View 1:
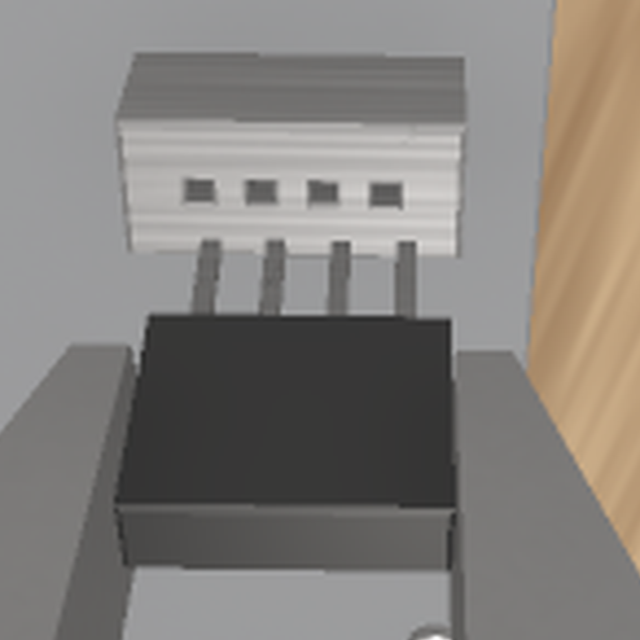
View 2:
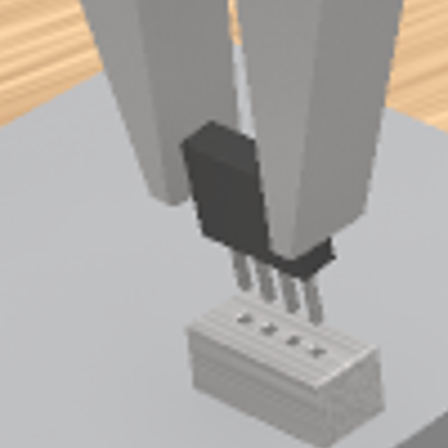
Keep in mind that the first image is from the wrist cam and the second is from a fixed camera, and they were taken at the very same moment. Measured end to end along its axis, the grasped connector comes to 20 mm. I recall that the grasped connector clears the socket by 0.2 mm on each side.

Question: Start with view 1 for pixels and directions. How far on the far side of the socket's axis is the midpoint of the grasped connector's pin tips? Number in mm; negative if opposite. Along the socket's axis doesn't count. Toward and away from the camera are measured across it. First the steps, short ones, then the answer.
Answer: View 1: tip at (308, 247), socket at (292, 194)
View 2: tip at (281, 304), socket at (281, 334)
Let g be the gap along the axis, d the offset away from view 1's camera, and s the offset to the right in view 1
s ≈ 1.2 mm
In view 1 it looks 2.7 mm out along the axis: 0.55 g + 0.84 d - 0.01 s = 2.7
In view 2 it looks 3.1 mm out along the axis: 0.83 g - 0.31 d - 0.46 s = 3.1
Solving: g = 4.5 mm, d = 0.3 mm
Final answer: 0.3

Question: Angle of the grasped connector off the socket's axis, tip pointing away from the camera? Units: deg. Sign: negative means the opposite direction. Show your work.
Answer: Tip at (308, 247)
20 mm back along its center line: (286, 542)
If it were straight, that would be at (283, 507)
The difference has a component of 36.6 px further from the camera
At about 16.3 px/mm, that's 36.6 / 16.3 = 2.2 mm
Its tail end leans asin(2.2 / 20) = 6° that way, so its tip points nearer to the camera
Final answer: -6
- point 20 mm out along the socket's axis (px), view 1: (264, 430)
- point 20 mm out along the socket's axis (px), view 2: (262, 172)
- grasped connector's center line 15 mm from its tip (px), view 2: (255, 191)
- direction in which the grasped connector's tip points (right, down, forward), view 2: [0.07, 0.83, 0.55]
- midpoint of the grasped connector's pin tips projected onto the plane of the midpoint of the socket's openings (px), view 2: (285, 339)
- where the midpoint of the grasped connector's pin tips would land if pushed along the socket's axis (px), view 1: (312, 202)

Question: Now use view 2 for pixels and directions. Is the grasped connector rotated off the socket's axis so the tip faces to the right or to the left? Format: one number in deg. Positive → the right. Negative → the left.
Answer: 5

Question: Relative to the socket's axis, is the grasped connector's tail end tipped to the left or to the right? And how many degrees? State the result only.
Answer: left, 5°
